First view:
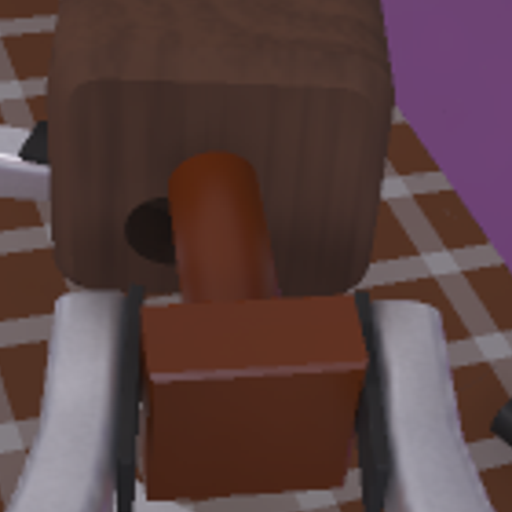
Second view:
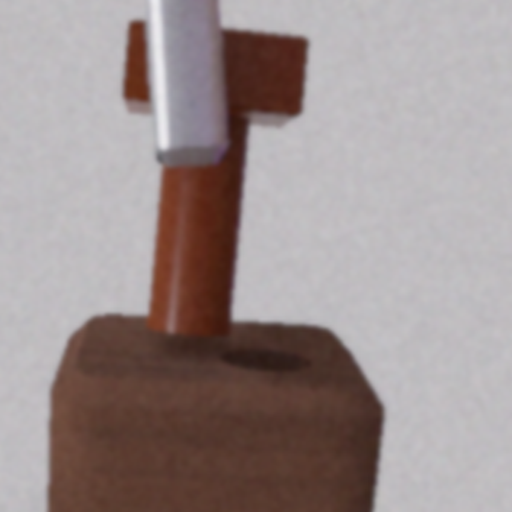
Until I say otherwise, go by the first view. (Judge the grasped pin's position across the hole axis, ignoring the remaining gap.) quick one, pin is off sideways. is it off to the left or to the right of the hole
to the right
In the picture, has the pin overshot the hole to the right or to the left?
It has overshot to the right.
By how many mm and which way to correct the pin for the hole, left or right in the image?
4.3 mm left
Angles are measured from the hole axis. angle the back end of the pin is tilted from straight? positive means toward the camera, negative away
-2°
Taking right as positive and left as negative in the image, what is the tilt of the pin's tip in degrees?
-7°
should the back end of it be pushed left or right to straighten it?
left
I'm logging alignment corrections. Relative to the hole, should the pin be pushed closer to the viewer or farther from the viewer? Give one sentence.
It should be pushed farther from the viewer.
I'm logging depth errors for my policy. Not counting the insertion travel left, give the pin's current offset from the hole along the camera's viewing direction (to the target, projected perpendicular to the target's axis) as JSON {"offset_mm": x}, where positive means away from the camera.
{"offset_mm": -8.5}
